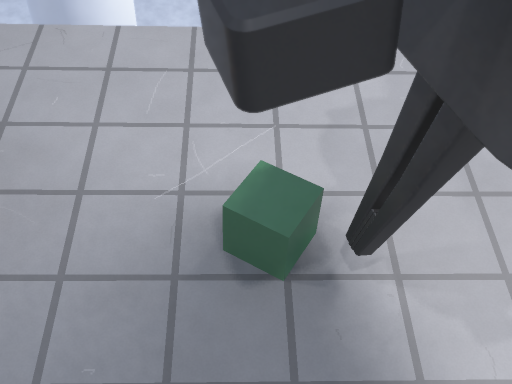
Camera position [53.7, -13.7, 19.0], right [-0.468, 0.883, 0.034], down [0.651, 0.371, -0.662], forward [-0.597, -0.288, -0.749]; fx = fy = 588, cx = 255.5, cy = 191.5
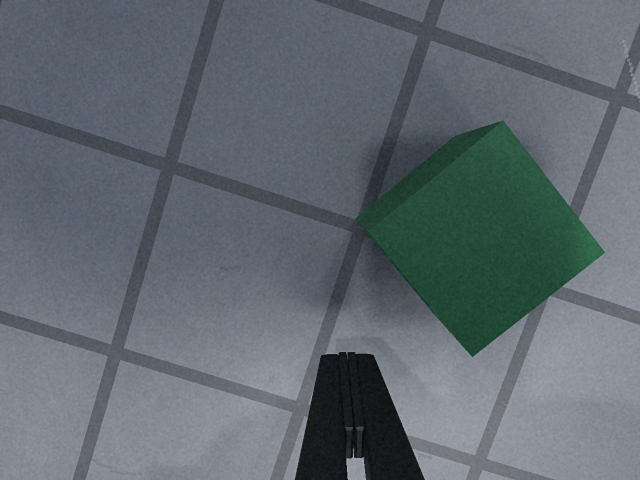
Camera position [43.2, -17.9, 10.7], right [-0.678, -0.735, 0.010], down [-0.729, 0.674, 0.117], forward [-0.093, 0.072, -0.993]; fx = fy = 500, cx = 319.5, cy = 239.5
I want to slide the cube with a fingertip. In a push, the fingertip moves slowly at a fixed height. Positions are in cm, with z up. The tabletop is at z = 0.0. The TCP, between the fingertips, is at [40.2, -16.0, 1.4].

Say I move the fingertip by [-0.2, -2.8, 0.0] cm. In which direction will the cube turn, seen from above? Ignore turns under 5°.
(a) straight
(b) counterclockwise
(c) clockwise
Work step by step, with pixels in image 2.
The push goes from [346, 365] to [462, 275].
In image 2, it goes mostly right.
The center of mass is at [462, 233].
The push's line passes below the center of mass.
Pushing right, below the center of mass, turns it counterclockwise.
Answer: b

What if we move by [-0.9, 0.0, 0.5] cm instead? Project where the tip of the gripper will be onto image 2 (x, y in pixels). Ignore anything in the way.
[379, 408]

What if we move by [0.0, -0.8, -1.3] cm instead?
[369, 320]

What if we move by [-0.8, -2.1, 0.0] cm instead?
[453, 323]

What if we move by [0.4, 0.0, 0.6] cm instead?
[334, 362]

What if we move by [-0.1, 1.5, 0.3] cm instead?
[291, 427]
